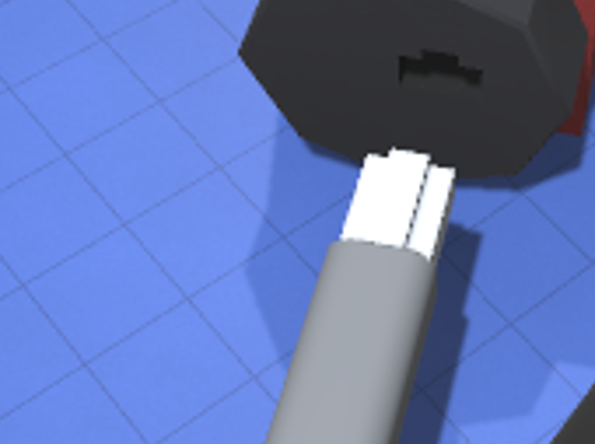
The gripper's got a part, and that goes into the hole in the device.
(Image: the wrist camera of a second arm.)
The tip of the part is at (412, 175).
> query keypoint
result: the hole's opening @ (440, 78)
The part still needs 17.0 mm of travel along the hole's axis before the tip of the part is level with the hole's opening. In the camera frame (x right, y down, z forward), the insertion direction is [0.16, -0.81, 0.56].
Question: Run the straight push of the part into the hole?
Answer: Yes. It's lined up and straight, so push it straight in.
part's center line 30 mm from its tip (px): (353, 374)
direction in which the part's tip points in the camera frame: [0.15, -0.81, 0.56]
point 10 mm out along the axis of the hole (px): (423, 134)
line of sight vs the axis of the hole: 52 degrees
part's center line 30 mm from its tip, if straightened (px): (353, 373)
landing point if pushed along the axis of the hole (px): (440, 78)
